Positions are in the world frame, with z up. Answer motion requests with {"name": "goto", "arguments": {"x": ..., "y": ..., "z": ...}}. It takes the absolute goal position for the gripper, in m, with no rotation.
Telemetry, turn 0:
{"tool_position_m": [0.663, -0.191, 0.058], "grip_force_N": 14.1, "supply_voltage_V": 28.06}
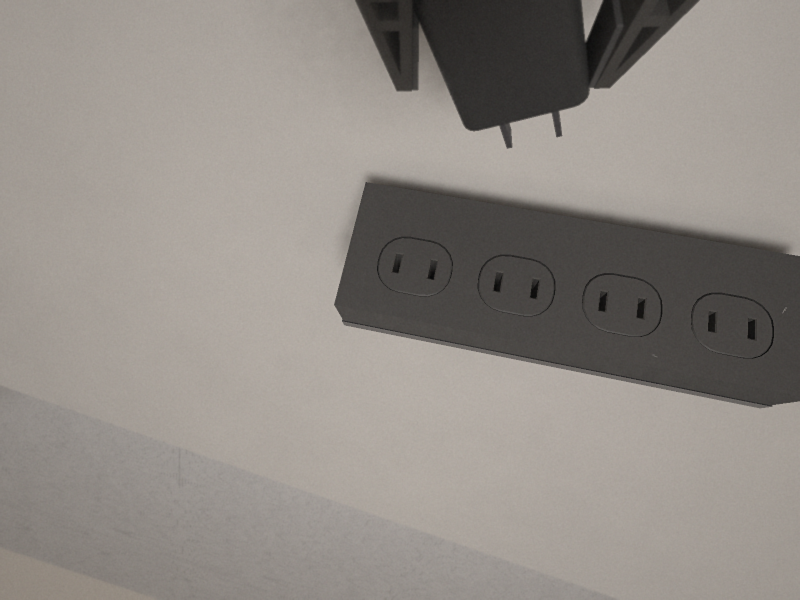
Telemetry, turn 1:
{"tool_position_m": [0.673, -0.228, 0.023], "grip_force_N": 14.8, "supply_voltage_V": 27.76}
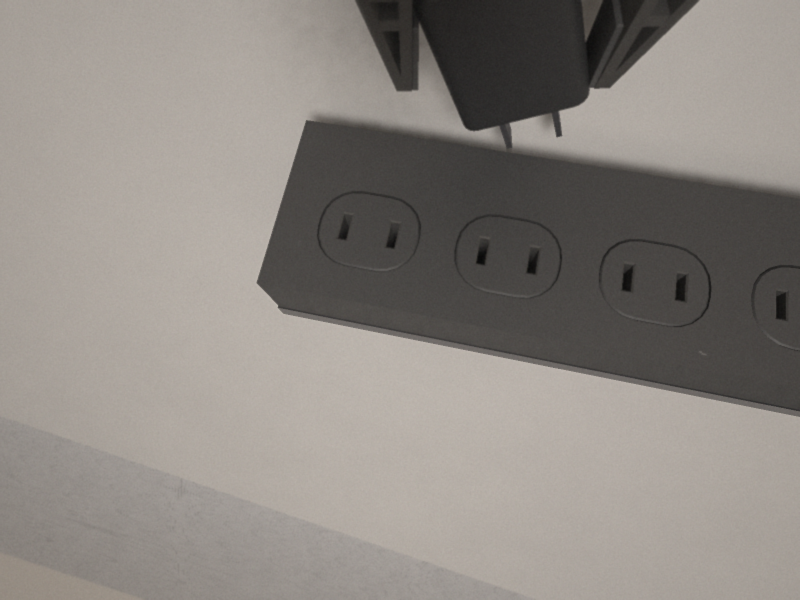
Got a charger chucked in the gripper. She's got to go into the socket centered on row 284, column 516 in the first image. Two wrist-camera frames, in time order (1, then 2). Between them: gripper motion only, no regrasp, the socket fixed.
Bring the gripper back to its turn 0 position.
{"name": "goto", "arguments": {"x": 0.663, "y": -0.191, "z": 0.058}}
